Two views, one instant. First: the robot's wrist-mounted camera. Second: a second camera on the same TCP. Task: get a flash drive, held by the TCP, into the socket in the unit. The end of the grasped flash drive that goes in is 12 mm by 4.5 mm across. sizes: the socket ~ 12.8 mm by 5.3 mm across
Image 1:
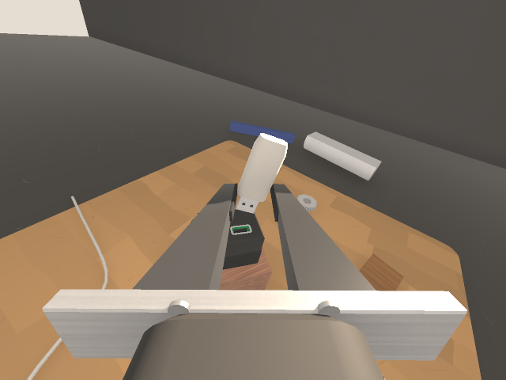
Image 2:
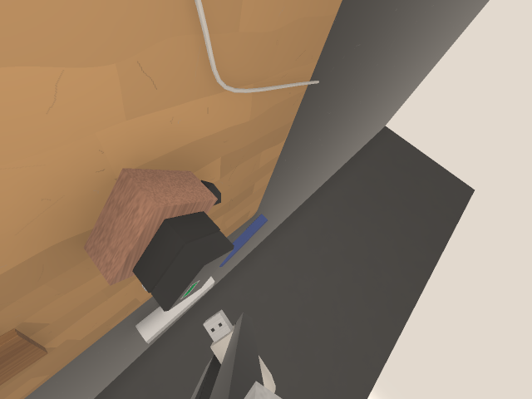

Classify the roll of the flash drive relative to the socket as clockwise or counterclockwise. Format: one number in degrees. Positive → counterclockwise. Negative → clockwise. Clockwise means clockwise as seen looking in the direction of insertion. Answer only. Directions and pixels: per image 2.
-17

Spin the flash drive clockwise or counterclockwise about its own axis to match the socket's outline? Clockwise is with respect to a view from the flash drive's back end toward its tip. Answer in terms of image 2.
Counterclockwise

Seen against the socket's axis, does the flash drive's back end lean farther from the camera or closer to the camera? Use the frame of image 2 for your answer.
Farther

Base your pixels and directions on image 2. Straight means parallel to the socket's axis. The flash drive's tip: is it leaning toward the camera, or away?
toward

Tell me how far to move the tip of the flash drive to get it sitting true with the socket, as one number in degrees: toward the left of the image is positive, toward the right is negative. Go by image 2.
5°

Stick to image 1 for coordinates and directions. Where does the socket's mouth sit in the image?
[241, 229]

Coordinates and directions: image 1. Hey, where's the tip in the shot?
[244, 209]

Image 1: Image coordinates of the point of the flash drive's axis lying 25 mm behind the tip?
[257, 178]

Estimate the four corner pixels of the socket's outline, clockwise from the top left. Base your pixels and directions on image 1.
[231, 227], [248, 225], [250, 231], [233, 233]

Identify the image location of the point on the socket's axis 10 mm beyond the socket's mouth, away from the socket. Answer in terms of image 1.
[242, 220]

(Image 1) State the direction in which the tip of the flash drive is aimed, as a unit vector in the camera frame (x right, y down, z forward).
[-0.33, 0.79, 0.51]

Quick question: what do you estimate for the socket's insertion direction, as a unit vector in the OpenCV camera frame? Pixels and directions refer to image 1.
[-0.16, 0.76, 0.62]

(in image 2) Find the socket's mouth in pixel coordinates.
[190, 289]

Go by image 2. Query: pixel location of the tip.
[212, 316]

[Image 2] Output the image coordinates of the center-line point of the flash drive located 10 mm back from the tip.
[222, 331]

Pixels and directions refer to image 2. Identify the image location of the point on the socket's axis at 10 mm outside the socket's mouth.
[200, 302]

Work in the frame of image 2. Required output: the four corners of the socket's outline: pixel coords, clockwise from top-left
[192, 285], [198, 281], [188, 293], [181, 298]

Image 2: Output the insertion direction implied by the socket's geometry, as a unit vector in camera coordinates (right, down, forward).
[-0.70, -0.67, 0.23]

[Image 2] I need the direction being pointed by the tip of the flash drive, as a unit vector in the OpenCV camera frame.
[-0.59, -0.80, 0.11]

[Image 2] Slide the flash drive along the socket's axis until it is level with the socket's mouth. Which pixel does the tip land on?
[190, 289]

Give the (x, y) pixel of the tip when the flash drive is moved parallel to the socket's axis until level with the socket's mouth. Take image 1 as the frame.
[241, 229]

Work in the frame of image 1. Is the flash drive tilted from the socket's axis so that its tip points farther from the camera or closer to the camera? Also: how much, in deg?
7 degrees closer
